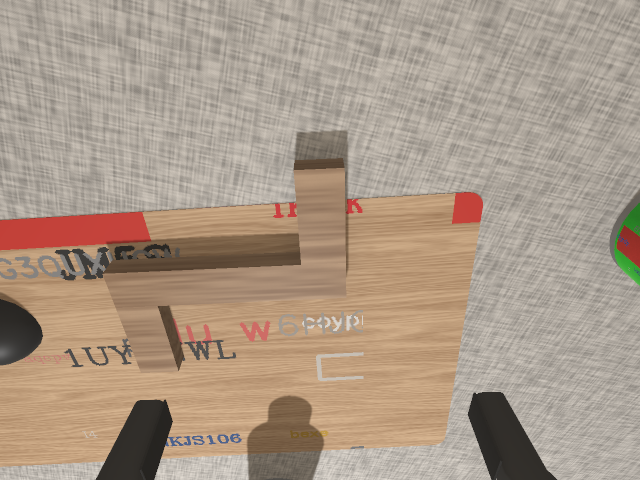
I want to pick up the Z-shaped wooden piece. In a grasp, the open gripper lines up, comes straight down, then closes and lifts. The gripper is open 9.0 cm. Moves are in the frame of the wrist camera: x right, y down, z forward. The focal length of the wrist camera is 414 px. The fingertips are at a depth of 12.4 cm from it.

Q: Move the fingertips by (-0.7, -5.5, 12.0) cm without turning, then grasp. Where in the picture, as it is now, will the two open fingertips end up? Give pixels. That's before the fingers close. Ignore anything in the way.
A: (230, 233) and (383, 230)

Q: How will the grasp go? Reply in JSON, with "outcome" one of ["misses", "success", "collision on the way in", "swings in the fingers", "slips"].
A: {"outcome": "success"}

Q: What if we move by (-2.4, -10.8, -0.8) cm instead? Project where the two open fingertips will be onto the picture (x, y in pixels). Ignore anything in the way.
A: (74, 37) and (395, 31)
